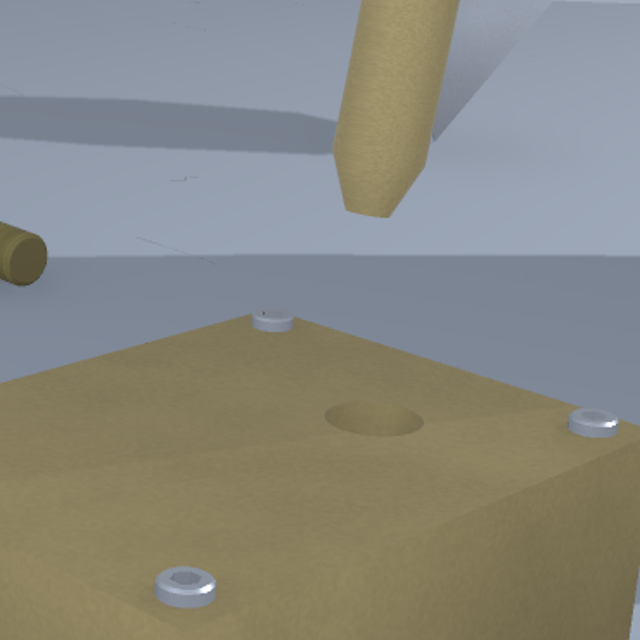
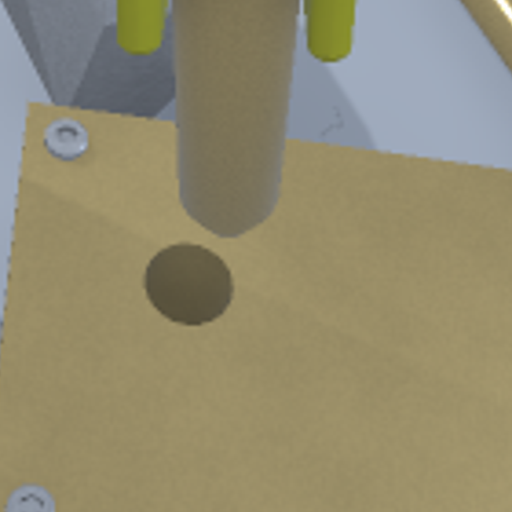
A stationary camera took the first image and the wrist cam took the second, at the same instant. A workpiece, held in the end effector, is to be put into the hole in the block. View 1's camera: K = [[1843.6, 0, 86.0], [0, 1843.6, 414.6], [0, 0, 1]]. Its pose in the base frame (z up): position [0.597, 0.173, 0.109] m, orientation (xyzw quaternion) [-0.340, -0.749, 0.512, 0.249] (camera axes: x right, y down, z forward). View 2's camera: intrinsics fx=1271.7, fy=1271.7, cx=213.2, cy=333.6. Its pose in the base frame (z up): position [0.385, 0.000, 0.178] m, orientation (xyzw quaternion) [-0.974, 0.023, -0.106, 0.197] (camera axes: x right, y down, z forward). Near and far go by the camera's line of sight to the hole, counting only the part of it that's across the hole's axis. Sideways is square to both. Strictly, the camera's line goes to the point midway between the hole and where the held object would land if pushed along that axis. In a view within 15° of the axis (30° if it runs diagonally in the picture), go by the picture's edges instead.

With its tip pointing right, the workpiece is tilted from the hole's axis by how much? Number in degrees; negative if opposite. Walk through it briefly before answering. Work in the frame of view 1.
Tip at [367, 213]
20 mm back along its center line: [402, 38]
If it were straight, that would be at [381, 38]
The difference has a component of 21.4 px right
At about 9.04 px/mm, that's 21.4 / 9.04 = 2.4 mm
Its tail end leans asin(2.4 / 20) = 7° that way, so its tip points left
Answer: -7
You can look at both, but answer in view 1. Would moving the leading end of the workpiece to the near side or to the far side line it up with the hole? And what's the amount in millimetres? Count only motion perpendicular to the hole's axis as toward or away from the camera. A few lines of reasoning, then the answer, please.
View 1: tip at [367, 213], hole at [373, 418]
View 2: tip at [228, 217], hole at [189, 283]
Let g be the gap along the axis, d the offset away from view 1's camera, and s the offset to the right in view 1
s ≈ -2.7 mm
In view 1 it looks 23.5 mm out along the axis: 0.94 g + 0.35 d = 23.5
In view 2 it looks 8.4 mm out along the axis: 0.46 g - 0.73 d + 0.5 s = 8.4
Solving: g = 24.3 mm, d = 1.9 mm
Answer: near side, 1.9 mm
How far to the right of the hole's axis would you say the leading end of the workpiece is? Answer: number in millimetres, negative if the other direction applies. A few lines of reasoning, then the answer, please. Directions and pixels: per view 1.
Tip at [367, 213], hole at [373, 418]
Gap along the axis ≈ 24.3 mm
Pushed straight in, it lands at [351, 411]
Its miss has a component of 22.8 px left
Scale that way ≈ 8.49 px/mm
Offset = 22.8 / 8.49 = 2.7 mm
Answer: -2.7
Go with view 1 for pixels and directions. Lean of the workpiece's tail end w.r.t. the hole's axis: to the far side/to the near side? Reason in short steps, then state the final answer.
If it were straight, the workpiece would be seen about 76° from end-on
It's seen about 85° from end-on
Its tail end leans 85 - 76 = 9° to the far side, so its tip points to the near side
Answer: far side
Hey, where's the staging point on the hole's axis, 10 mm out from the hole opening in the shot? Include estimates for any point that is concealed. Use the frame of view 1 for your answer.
[380, 338]
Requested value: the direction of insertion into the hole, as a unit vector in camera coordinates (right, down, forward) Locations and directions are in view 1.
[-0.02, 0.94, 0.35]
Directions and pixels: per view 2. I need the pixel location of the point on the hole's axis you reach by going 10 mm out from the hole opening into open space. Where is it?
[203, 249]
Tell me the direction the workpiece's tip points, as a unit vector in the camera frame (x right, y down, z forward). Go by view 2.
[-0.01, 0.40, 0.91]
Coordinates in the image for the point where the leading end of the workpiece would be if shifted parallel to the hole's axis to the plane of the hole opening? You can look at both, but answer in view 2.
[188, 307]
